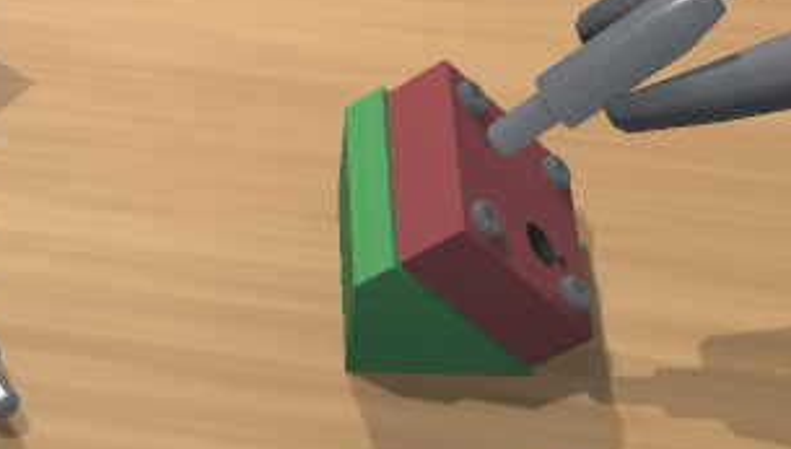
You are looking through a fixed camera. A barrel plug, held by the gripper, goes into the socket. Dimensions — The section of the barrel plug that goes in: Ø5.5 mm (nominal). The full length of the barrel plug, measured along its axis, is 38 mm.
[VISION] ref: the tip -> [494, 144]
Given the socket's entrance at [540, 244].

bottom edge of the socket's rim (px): [549, 260]
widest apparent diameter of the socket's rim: 36 px
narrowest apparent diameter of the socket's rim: 14 px
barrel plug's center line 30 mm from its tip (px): [665, 27]
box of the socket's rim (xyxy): [529, 227, 550, 260]
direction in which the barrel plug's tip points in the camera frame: [-0.69, 0.54, 0.48]
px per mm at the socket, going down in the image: 6.3
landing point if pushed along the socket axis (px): [436, 176]
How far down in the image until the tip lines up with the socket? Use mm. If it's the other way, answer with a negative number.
17
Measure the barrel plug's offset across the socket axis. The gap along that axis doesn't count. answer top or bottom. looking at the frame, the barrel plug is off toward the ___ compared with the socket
top
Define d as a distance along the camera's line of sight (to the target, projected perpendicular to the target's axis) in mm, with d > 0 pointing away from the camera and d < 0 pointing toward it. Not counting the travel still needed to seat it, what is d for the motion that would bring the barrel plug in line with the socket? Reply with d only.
23
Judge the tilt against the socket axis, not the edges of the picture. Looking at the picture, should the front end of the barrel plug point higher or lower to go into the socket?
higher
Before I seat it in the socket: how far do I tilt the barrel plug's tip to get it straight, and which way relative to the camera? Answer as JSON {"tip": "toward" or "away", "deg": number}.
{"tip": "away", "deg": 5.2}
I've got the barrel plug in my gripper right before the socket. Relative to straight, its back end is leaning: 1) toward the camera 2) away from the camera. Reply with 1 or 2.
2
